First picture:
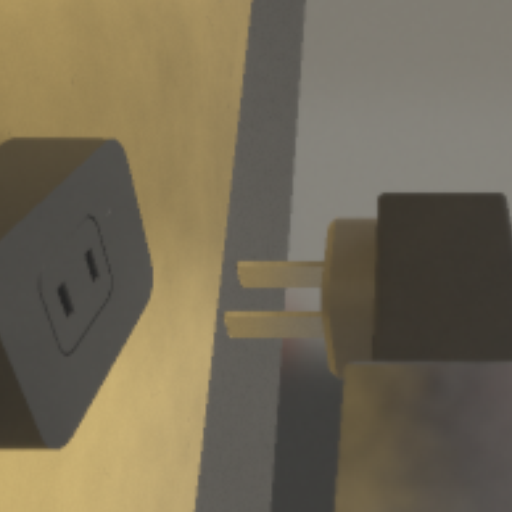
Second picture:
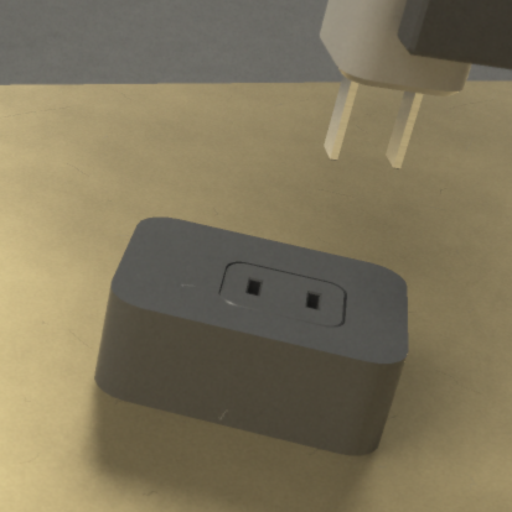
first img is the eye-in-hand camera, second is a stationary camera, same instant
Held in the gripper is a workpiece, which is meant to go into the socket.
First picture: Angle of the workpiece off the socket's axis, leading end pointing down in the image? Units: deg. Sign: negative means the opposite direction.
0

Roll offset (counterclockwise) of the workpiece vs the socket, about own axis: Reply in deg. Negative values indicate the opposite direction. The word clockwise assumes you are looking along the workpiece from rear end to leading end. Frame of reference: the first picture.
14

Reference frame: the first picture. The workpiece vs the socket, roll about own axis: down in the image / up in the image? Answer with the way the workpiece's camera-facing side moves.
Down

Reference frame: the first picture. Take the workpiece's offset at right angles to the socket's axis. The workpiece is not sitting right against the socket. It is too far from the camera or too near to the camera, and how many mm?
Too near to the camera, by 8 mm.

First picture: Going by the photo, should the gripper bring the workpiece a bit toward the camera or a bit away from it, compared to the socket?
A bit away from the camera, 8 mm.

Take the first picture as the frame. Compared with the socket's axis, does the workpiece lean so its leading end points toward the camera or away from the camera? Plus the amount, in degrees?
Away, 1°
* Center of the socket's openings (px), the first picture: [79, 283]
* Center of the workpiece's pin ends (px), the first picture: [232, 298]
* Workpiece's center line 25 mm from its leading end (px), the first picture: [360, 298]
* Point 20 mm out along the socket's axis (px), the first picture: [176, 283]
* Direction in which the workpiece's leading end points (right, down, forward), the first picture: [-1.00, 0.00, 0.00]
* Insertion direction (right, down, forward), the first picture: [-1.00, 0.00, -0.02]
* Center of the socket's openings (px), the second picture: [284, 293]
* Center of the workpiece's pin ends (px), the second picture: [361, 158]
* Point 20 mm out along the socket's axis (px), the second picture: [305, 208]
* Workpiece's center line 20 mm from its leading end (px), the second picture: [389, 62]
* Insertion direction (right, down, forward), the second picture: [-0.15, 0.87, 0.47]
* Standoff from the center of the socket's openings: 34 mm
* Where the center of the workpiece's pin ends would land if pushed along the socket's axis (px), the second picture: [321, 306]
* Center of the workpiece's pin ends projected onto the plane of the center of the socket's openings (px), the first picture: [59, 298]
